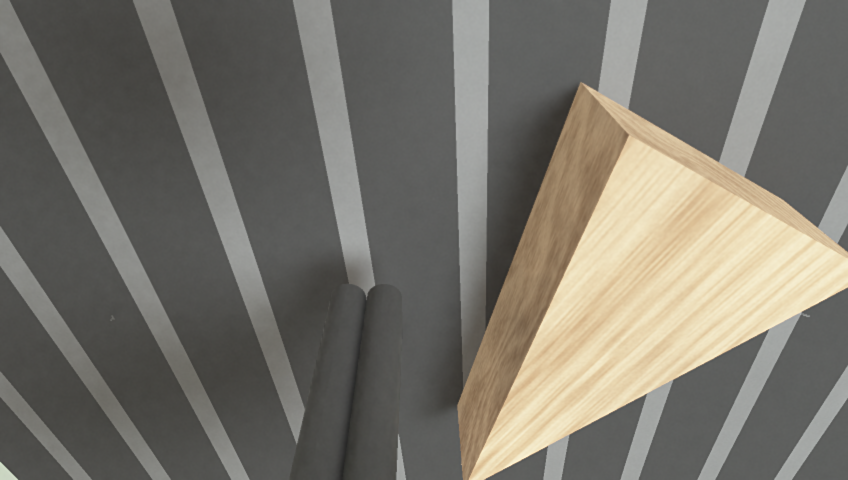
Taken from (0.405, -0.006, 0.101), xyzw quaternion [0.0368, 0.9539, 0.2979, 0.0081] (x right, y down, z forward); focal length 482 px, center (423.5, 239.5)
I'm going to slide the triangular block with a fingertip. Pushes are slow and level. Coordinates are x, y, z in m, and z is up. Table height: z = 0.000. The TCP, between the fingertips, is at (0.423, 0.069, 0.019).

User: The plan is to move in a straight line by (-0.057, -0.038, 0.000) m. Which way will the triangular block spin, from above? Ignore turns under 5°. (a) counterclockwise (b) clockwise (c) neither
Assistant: b
